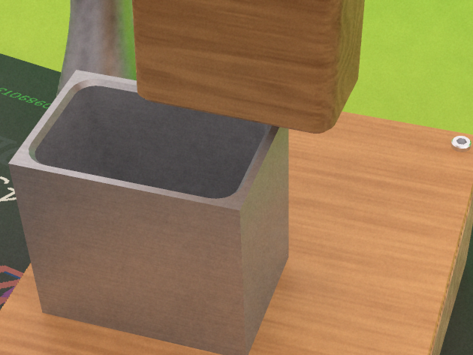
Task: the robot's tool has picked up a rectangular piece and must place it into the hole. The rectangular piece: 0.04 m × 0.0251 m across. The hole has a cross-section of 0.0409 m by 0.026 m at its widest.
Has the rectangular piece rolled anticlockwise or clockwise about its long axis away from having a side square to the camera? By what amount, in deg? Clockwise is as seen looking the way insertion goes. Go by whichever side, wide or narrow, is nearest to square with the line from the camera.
clockwise, 18°
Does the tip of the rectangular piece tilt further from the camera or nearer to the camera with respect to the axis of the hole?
nearer
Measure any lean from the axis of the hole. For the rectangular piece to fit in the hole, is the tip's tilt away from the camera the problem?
No
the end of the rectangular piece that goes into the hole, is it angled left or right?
left
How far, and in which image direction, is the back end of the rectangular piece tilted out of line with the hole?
3° to the right
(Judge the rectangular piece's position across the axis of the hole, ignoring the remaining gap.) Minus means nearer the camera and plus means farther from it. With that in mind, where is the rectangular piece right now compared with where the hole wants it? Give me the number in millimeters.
+9.5 mm
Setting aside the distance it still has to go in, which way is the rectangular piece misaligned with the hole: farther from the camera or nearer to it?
Farther
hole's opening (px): (152, 135)
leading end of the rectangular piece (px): (249, 88)
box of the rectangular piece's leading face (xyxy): [139, 46, 354, 135]
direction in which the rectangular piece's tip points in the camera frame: [-0.03, 0.79, 0.61]
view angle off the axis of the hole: 51°
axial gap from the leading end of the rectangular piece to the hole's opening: 2.6 mm
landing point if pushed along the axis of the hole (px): (249, 98)
